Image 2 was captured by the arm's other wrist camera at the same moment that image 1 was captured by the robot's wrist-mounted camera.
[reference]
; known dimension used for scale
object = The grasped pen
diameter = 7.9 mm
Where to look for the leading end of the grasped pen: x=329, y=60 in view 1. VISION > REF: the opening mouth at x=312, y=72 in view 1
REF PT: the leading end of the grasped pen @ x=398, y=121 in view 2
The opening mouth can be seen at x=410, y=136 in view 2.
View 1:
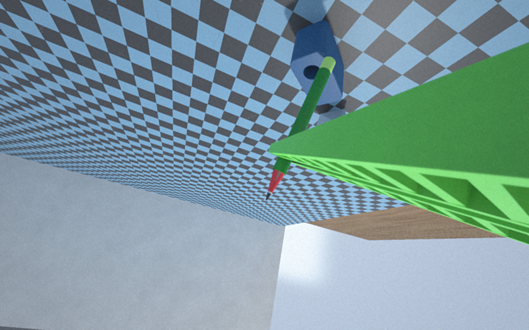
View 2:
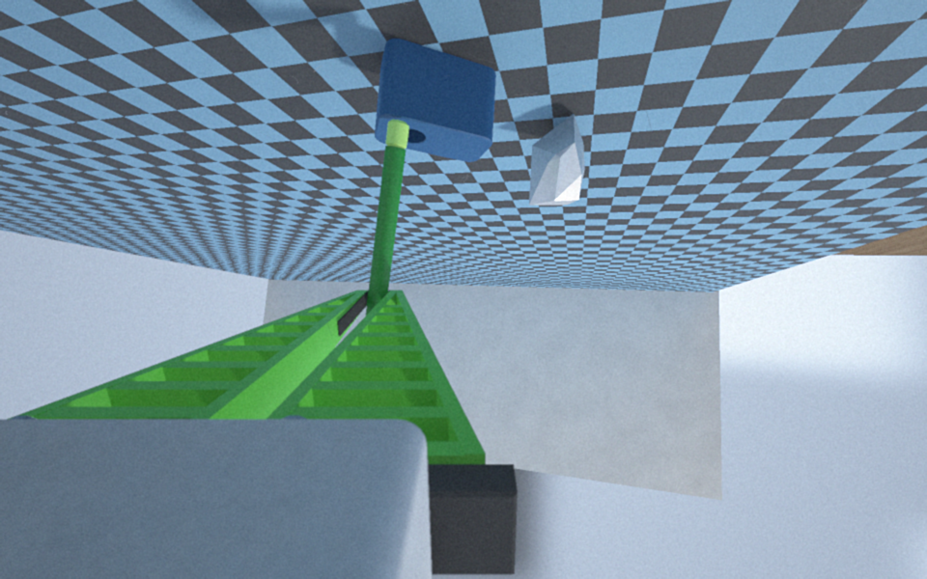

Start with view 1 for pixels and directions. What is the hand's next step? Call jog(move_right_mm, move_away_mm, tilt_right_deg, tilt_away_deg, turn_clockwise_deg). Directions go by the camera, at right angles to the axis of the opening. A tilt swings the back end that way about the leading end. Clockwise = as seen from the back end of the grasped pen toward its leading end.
jog(-10.6, 13.3, 15, -7, 0)
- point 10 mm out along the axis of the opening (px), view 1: x=310, y=83
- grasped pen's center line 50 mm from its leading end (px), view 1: x=299, y=126
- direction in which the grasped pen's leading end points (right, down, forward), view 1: [0.41, -0.88, 0.24]
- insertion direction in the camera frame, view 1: [0.18, -0.89, 0.41]
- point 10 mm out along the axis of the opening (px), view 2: x=409, y=159
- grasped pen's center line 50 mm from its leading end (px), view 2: x=383, y=252
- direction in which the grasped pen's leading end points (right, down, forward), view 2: [0.16, -0.97, -0.16]
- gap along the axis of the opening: 0.0032 m
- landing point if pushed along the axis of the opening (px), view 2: x=399, y=113
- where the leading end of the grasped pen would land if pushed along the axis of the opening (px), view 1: x=330, y=56
